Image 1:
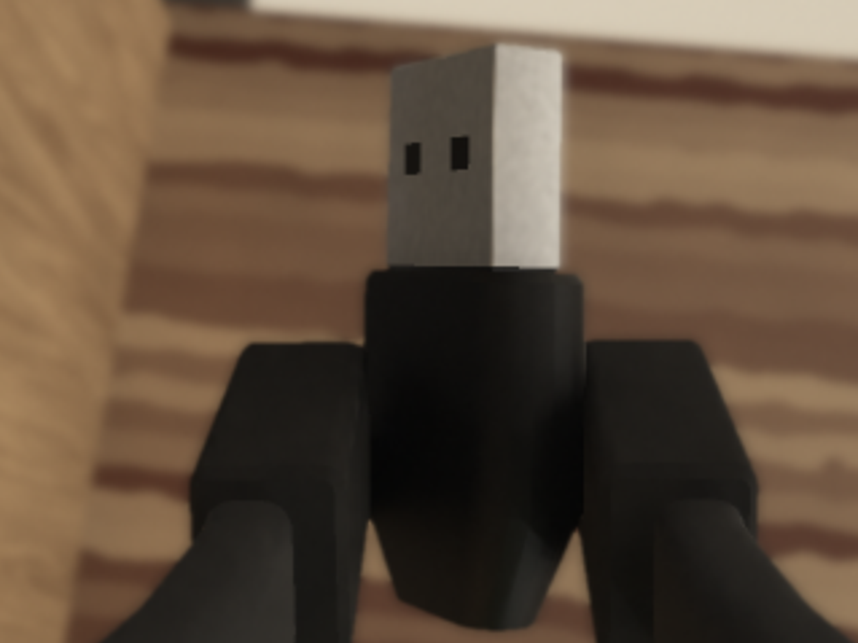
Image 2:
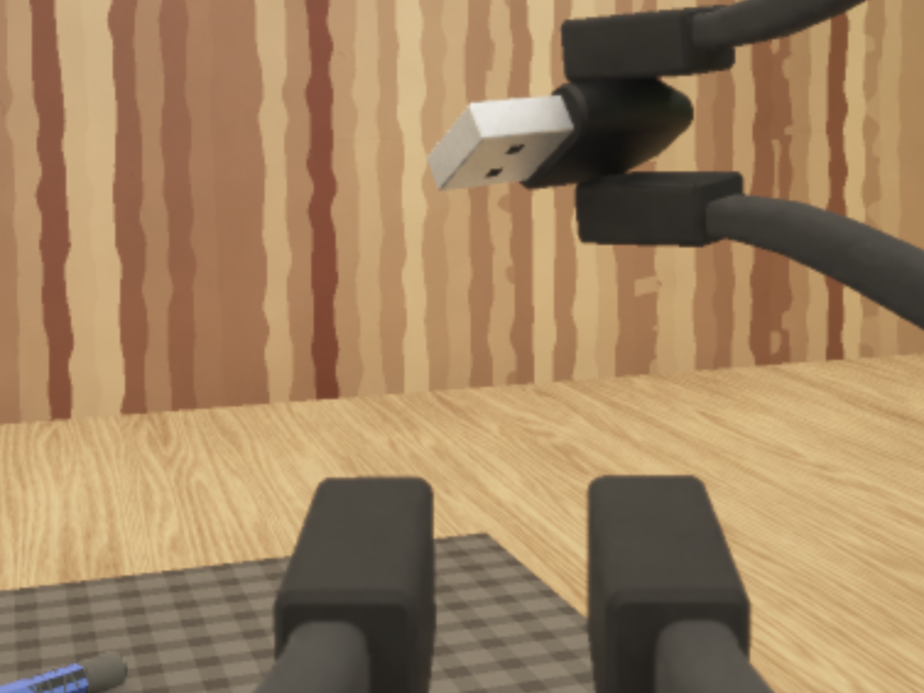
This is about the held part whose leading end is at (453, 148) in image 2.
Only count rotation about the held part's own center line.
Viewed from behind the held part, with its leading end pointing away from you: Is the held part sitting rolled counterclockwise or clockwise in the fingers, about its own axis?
Clockwise
